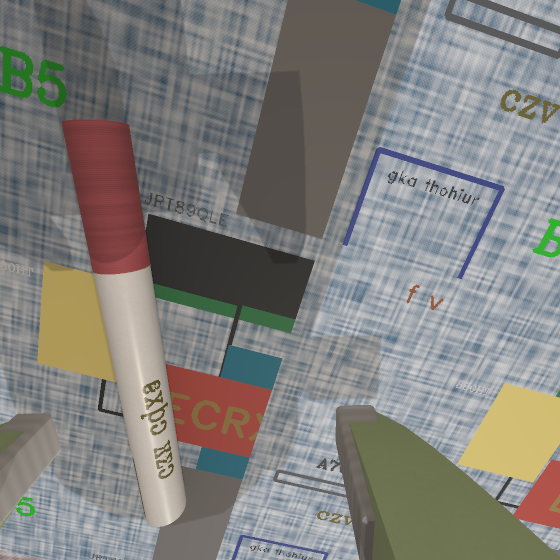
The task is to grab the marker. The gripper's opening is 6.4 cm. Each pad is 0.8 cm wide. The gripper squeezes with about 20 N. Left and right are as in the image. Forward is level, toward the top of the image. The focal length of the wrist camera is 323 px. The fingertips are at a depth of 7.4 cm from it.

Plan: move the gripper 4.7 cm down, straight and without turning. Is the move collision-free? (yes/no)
no

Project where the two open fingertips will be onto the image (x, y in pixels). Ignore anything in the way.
[142, 335] and [315, 330]
